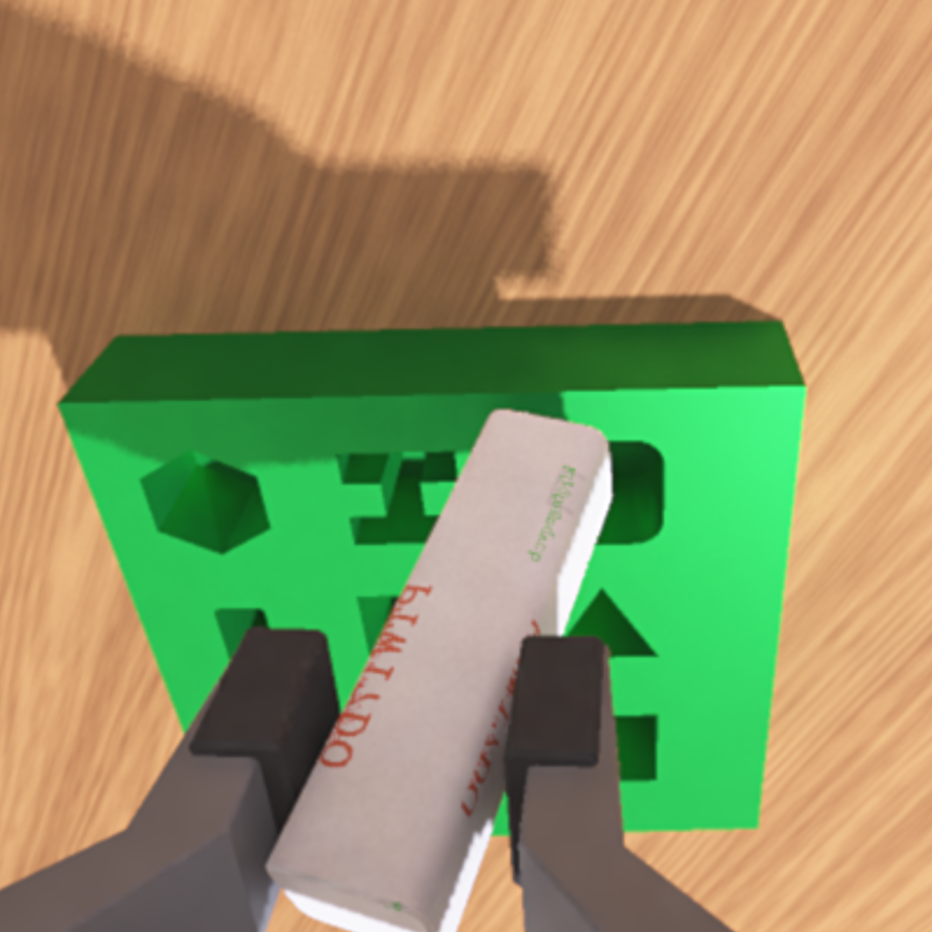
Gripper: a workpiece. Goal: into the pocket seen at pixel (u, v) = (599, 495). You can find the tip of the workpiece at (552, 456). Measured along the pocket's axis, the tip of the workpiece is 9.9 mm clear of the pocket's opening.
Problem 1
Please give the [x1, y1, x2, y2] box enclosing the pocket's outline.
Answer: [529, 439, 665, 546]
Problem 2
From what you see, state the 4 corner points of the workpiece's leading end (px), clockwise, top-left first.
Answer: (491, 407), (605, 429), (609, 502), (505, 480)
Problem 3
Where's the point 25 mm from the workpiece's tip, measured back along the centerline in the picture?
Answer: (479, 627)
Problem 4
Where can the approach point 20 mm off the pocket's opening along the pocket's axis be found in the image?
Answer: (600, 593)
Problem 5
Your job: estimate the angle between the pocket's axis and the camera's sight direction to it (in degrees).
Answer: 38
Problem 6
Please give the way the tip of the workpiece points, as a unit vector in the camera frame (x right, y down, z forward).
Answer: [0.28, -0.71, 0.65]
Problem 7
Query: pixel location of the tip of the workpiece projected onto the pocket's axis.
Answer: (599, 540)
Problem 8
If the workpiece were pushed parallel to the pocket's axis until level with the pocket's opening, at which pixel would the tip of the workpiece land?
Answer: (554, 413)
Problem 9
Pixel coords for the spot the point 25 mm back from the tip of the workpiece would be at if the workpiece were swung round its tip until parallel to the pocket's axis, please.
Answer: (544, 596)
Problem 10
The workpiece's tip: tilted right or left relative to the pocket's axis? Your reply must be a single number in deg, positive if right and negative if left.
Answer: +17
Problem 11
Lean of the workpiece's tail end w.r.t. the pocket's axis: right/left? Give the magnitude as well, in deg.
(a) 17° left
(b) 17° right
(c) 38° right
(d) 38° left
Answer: a
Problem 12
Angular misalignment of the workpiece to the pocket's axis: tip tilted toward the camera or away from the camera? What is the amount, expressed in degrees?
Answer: 16° toward
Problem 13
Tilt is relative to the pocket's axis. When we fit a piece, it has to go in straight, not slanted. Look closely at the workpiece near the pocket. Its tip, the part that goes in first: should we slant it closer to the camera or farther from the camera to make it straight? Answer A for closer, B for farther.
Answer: B
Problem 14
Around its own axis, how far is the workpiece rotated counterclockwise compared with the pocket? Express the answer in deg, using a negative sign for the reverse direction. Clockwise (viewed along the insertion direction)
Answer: -1
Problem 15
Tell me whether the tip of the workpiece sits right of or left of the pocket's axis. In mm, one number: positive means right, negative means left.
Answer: -6
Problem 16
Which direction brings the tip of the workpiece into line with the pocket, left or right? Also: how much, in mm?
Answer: 6 mm right
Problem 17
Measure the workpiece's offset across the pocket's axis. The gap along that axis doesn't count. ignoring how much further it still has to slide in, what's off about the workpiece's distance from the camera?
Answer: it's too close
